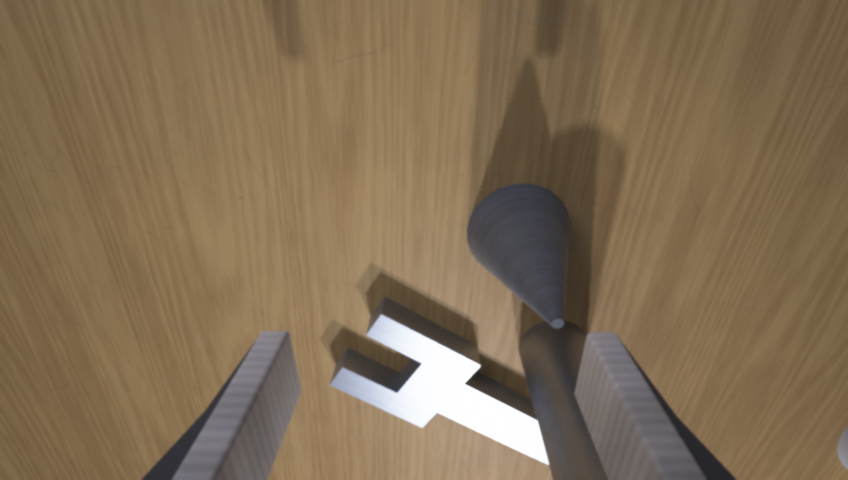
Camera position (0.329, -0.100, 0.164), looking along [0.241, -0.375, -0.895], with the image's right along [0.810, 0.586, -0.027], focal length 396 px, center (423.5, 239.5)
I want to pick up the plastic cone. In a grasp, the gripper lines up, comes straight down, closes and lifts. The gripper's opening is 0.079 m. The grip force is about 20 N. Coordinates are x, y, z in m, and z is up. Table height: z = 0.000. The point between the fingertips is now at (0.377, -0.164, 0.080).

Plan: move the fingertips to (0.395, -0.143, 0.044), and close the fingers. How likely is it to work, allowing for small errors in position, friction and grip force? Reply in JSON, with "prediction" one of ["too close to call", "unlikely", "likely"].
{"prediction": "likely"}

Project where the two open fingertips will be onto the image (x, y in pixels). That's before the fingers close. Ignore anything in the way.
(401, 275) and (627, 276)

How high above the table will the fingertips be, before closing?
0.044 m
